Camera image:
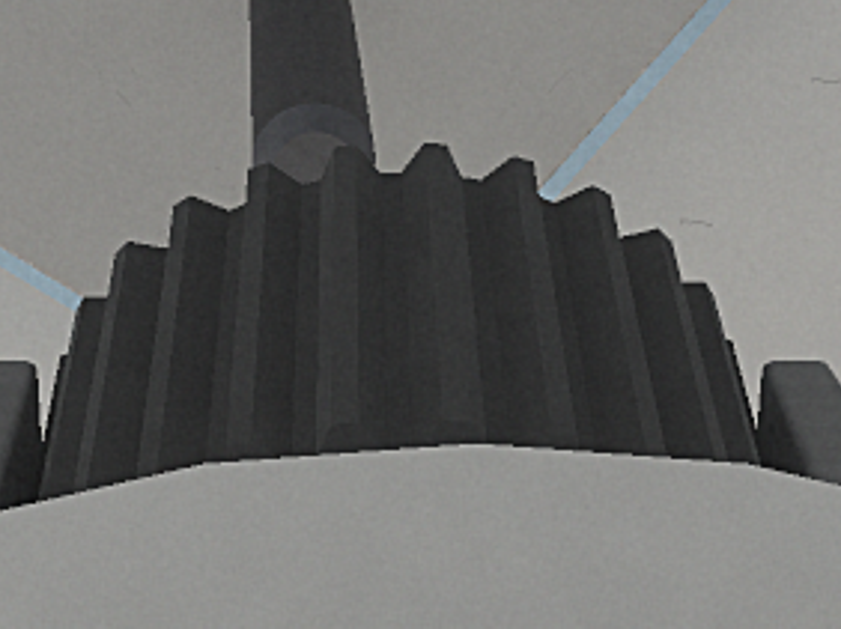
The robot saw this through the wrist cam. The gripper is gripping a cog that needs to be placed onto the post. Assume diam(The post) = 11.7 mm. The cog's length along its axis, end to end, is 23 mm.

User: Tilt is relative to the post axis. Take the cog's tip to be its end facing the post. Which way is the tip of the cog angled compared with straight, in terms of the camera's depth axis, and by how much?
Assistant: Toward the camera, 9°

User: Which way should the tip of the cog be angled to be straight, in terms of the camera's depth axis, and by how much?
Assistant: Away from the camera, 9°

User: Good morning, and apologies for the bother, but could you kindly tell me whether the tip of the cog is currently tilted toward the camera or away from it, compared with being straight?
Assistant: Toward

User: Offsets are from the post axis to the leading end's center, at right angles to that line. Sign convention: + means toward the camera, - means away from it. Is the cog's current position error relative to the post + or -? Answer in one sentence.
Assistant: The error is +.

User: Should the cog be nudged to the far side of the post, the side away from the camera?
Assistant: Yes

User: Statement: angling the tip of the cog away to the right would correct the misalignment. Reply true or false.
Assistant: false

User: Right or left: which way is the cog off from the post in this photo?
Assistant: It's off to the right.

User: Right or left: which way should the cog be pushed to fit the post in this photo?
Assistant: It should be pushed to the left.
